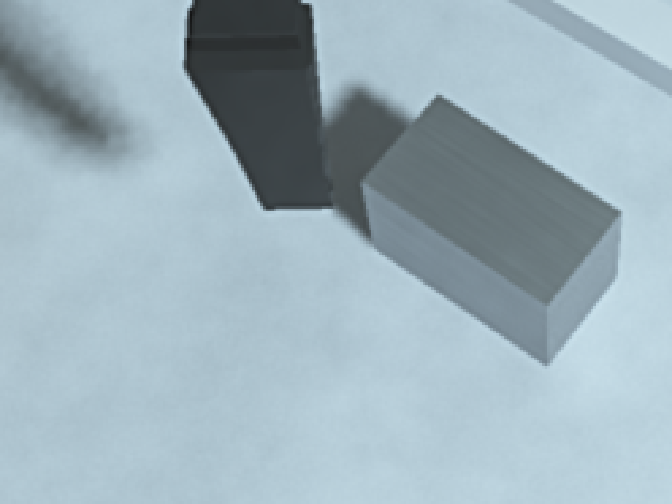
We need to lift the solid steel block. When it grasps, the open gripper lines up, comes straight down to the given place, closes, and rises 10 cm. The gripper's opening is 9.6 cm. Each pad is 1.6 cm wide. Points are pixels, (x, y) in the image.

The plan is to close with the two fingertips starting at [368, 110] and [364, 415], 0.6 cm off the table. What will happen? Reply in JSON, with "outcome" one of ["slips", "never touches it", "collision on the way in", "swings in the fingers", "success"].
{"outcome": "slips"}
